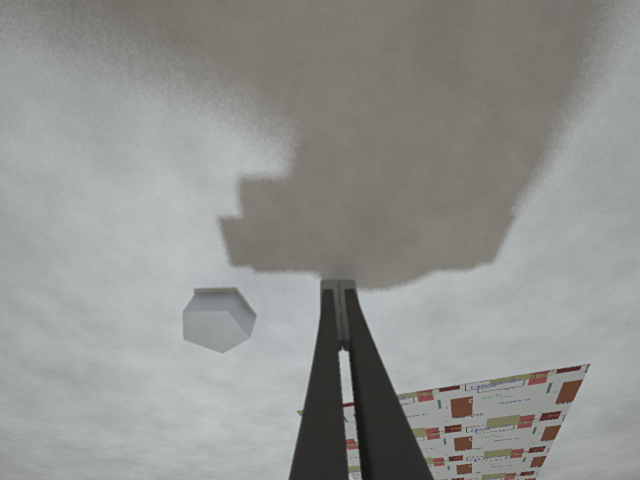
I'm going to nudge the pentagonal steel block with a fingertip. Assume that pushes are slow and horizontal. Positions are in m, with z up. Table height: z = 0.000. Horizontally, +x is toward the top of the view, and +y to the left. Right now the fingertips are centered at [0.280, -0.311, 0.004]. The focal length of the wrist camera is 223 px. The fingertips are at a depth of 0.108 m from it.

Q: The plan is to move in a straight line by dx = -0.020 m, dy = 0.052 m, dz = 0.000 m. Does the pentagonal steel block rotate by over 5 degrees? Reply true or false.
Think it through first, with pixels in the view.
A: The push goes from [337, 285] to [237, 313].
In the view, it goes mostly left.
The center of mass is at [218, 321]. Projected to the push's height, it's at [220, 317].
The push's line passes through the center of mass.
Pushing left, through the center of mass, slides it with almost no turn.
Answer: false
